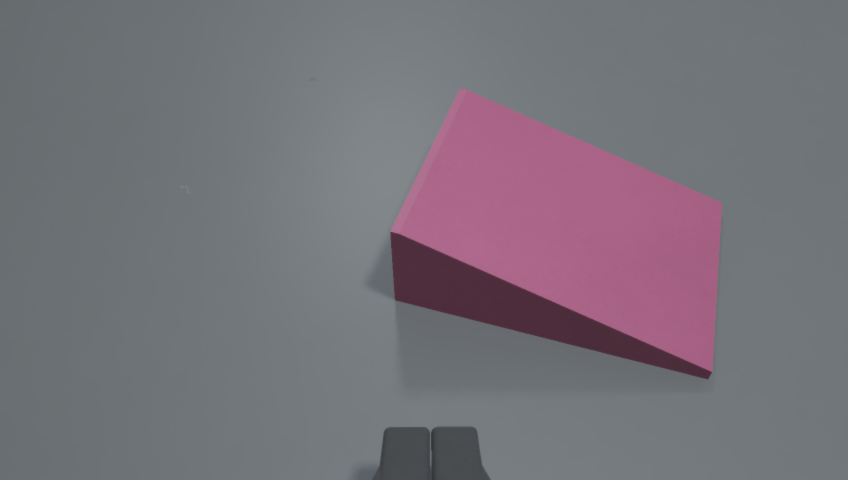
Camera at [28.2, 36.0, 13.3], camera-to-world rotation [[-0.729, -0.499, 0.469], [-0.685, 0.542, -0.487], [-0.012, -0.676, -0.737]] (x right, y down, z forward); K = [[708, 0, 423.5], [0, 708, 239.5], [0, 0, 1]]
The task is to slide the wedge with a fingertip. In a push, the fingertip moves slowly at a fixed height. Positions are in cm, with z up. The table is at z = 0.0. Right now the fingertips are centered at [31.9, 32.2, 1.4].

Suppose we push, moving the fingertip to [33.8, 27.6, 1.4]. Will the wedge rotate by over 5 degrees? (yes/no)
no
